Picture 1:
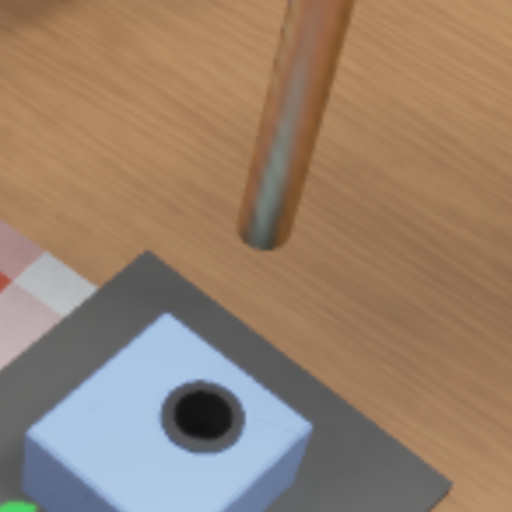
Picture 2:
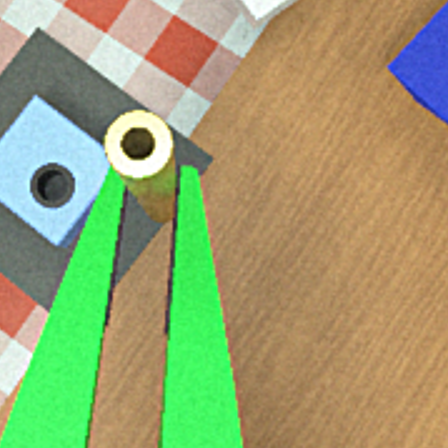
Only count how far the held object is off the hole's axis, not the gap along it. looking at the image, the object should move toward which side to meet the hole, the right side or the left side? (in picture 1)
the left side
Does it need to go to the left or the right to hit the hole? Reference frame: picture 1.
left
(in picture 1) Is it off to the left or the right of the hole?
right
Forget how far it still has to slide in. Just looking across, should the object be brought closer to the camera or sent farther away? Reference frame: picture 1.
closer
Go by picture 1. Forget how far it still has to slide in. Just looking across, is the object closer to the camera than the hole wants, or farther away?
farther away
